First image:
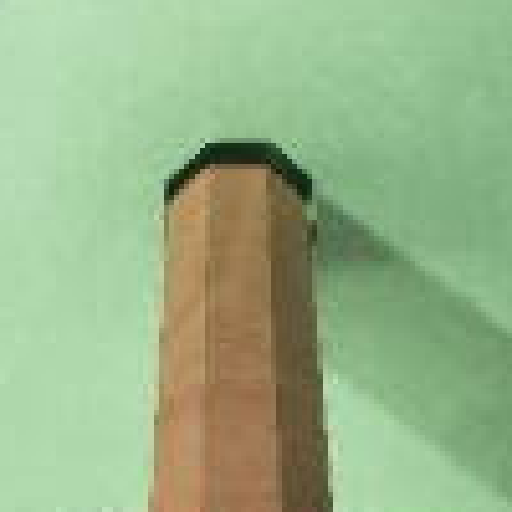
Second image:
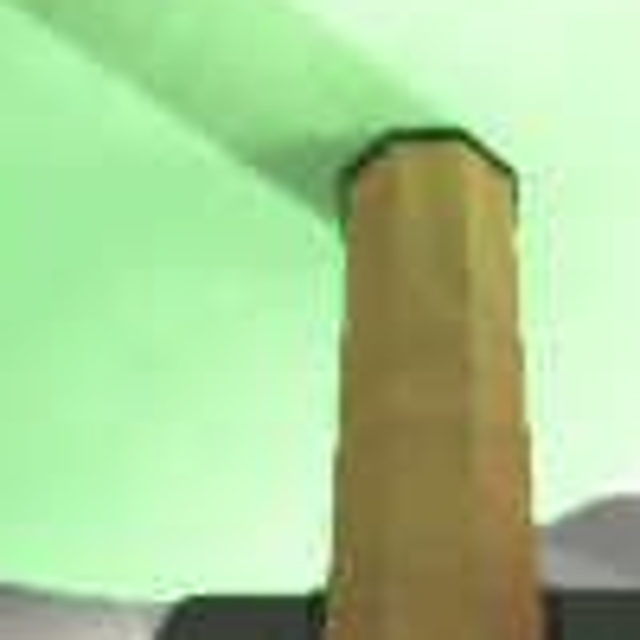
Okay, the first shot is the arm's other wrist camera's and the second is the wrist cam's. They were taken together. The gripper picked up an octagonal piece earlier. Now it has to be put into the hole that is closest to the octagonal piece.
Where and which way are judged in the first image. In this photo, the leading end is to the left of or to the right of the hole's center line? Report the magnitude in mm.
0 mm
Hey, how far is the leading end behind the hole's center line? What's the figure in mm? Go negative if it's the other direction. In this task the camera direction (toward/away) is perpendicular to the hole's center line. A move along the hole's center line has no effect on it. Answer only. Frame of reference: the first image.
0
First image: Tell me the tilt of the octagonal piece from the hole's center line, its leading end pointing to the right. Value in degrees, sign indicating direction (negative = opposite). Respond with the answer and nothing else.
0
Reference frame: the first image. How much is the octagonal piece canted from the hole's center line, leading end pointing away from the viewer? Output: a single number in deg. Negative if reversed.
0
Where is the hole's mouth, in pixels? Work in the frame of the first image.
(240, 213)
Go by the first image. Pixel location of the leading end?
(237, 229)
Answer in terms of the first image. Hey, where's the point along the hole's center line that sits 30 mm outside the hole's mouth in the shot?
(242, 396)
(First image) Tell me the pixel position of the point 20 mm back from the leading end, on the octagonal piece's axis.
(239, 348)
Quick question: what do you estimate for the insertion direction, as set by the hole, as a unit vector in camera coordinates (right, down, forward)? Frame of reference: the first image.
[0.00, -0.27, 0.96]
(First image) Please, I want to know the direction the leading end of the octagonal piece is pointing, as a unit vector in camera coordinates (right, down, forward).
[0.00, -0.27, 0.96]
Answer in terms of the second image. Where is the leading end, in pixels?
(430, 214)
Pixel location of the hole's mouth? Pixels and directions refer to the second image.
(427, 206)
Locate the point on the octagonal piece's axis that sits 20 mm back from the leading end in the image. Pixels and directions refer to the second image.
(432, 359)
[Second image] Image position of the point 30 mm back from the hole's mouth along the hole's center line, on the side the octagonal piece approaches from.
(428, 430)
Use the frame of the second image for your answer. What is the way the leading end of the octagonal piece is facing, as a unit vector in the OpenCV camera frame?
[0.00, -0.32, 0.95]
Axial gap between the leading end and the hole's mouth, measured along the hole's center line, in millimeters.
2 mm
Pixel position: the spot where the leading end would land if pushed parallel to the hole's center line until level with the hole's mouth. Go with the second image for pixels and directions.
(430, 200)
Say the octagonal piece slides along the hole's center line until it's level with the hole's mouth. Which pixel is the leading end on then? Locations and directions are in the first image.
(237, 218)
